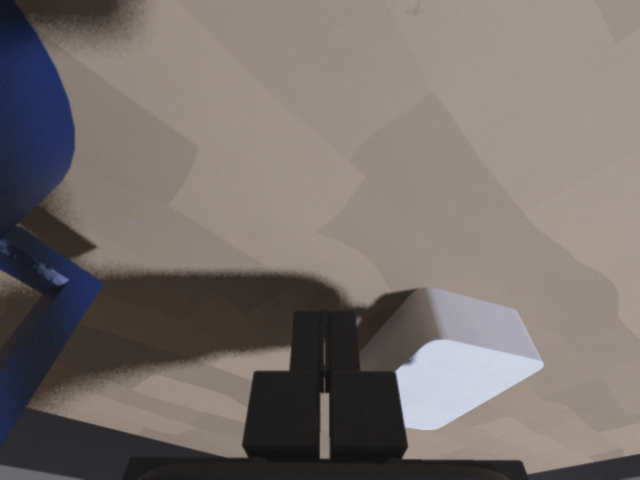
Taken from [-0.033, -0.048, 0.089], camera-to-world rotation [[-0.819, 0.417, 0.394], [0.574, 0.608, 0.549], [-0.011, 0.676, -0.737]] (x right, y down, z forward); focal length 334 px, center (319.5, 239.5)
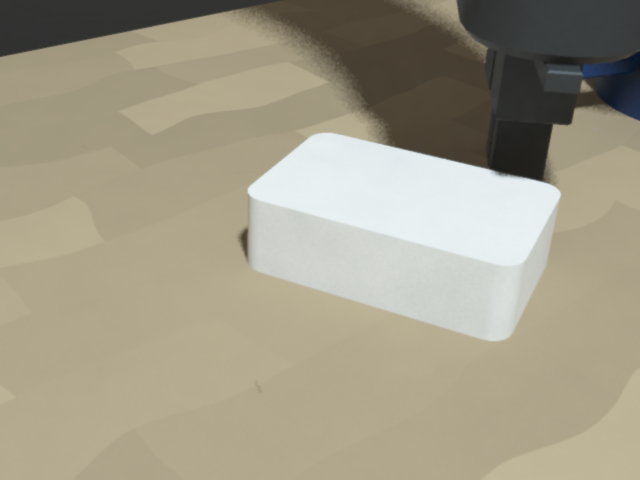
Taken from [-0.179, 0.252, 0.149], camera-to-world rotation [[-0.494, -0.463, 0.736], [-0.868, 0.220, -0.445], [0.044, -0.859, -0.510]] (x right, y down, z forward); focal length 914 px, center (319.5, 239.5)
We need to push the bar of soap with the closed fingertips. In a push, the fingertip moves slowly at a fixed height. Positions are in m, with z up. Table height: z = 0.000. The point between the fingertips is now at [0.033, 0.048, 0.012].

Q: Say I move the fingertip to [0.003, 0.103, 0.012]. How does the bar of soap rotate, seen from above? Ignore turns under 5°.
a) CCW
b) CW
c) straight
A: b

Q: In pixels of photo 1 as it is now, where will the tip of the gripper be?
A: [445, 357]

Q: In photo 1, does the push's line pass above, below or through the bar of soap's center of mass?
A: Above it

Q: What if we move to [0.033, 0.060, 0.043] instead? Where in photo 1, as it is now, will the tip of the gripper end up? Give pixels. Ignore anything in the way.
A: [343, 413]

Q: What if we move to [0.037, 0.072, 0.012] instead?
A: [348, 350]

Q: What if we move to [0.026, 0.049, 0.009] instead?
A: [341, 311]
